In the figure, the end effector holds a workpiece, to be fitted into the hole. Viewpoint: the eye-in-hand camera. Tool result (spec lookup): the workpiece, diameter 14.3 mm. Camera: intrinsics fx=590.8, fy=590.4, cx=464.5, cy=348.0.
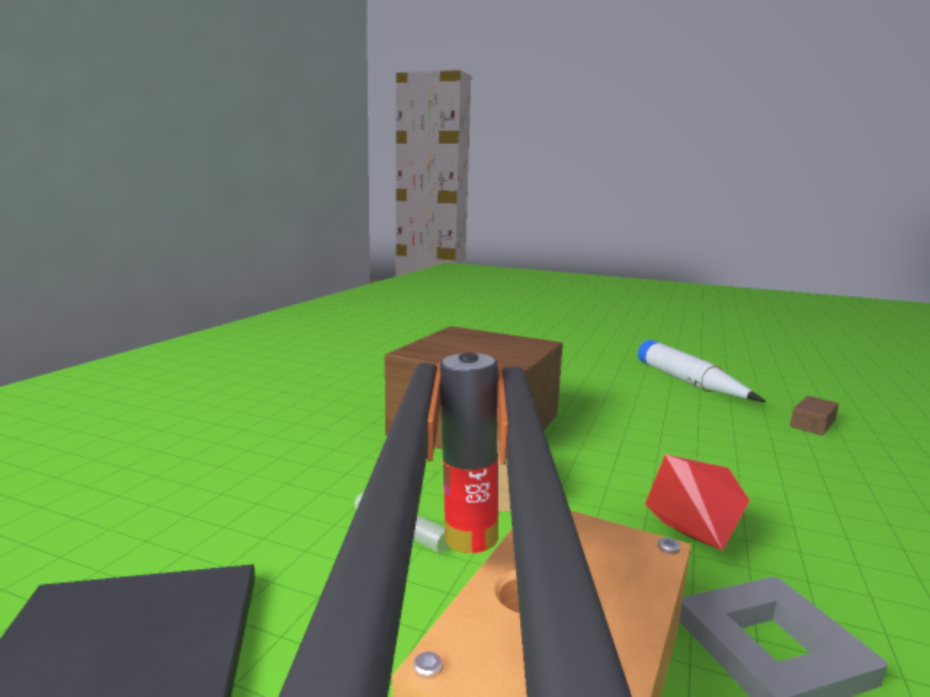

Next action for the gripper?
Tilt the workpiece's back end 3° to the right, pivoting on its tip. Shift the workpiece 15.8 mm to the right and 8.5 mm nearer to the camera. Then guide it straight in.

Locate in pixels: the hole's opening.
(529,591)

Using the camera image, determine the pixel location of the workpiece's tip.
(471,538)

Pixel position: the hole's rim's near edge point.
(529,611)

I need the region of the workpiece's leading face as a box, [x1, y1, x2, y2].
[445, 523, 498, 554]

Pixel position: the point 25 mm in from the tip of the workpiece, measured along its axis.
(470,453)

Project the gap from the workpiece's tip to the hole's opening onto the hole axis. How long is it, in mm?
8.4 mm

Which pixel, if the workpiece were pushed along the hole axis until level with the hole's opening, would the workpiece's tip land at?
(470,565)
